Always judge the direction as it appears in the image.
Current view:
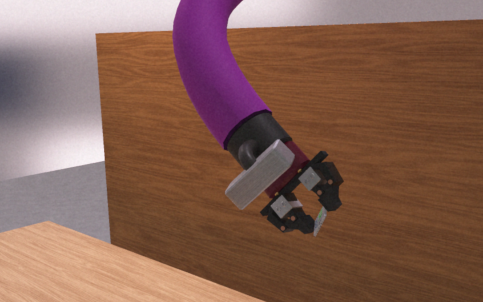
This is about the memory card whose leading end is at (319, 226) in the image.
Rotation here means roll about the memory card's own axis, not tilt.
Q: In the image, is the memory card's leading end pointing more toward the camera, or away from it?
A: Toward
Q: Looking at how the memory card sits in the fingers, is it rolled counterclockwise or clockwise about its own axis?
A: Counterclockwise
